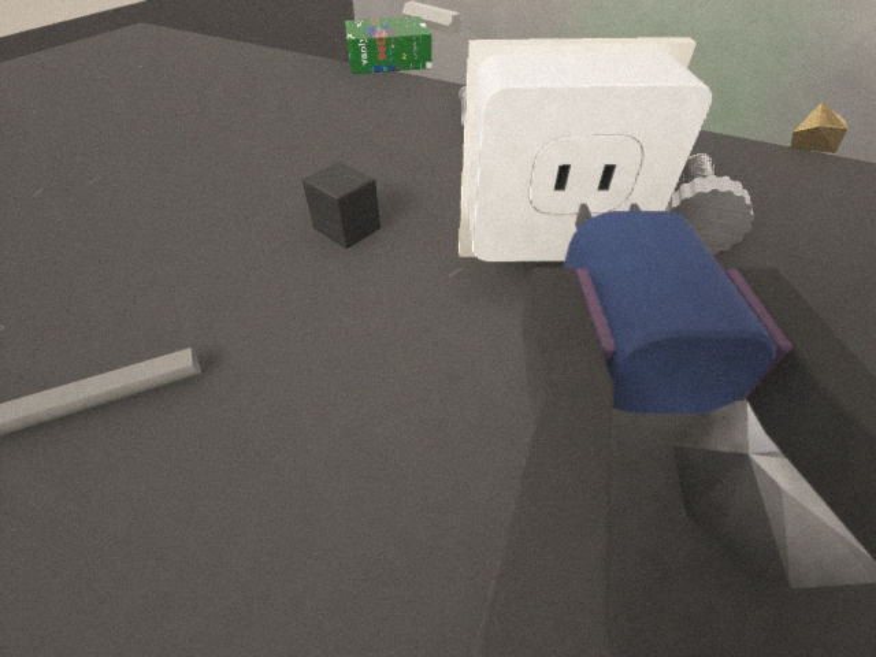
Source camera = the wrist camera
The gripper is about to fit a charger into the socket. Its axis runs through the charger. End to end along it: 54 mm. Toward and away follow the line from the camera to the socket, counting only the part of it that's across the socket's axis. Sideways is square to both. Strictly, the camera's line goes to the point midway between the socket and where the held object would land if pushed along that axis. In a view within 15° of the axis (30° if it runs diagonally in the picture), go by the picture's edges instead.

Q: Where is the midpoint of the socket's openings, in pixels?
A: [584, 177]
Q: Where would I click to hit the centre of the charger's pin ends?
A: [604, 213]
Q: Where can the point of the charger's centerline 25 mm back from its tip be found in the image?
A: [634, 274]
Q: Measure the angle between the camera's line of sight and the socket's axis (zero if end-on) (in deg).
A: 34
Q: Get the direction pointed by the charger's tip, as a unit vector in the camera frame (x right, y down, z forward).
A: [0.02, -0.72, 0.70]
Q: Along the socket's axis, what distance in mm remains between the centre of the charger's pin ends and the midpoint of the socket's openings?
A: 18.4 mm
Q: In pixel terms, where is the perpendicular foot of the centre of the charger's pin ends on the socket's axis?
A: [601, 214]
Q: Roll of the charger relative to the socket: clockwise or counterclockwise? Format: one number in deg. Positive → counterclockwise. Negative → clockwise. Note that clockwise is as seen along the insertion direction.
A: -1
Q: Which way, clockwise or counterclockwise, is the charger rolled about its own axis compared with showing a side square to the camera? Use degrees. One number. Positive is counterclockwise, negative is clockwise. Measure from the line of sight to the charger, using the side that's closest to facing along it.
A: -35
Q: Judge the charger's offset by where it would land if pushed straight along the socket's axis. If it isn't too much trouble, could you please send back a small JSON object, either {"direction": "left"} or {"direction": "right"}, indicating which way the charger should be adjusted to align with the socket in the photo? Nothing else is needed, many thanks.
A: {"direction": "left"}
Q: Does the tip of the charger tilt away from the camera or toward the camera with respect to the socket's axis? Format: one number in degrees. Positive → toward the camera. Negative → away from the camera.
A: -2
